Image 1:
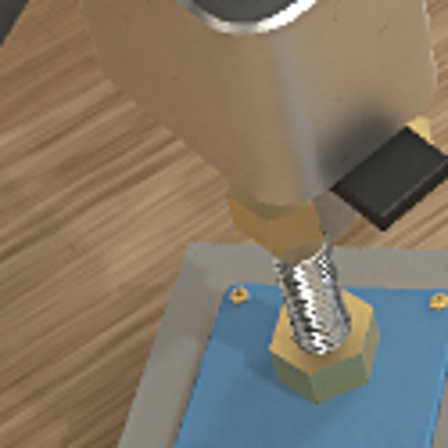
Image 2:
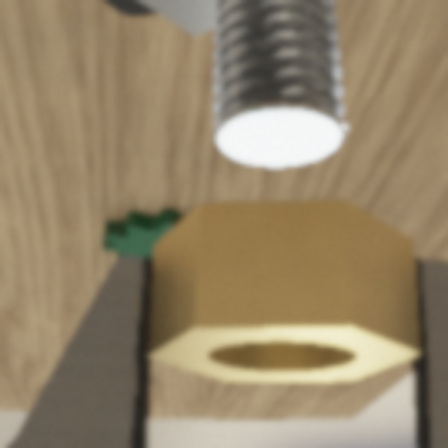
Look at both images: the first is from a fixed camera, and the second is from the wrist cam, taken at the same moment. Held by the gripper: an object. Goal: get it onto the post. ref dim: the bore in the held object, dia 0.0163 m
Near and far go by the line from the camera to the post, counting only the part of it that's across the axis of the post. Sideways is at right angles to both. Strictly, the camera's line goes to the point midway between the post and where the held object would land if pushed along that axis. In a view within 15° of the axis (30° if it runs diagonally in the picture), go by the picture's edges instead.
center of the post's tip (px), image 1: x=298, y=241
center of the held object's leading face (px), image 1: x=290, y=208
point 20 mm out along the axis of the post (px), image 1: x=285, y=190
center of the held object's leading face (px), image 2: x=282, y=242
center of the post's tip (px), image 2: x=279, y=139
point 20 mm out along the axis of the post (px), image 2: x=286, y=299
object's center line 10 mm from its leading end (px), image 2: x=282, y=326
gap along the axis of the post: 13.1 mm
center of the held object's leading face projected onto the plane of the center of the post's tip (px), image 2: x=278, y=140
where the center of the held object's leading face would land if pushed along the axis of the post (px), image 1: x=299, y=240
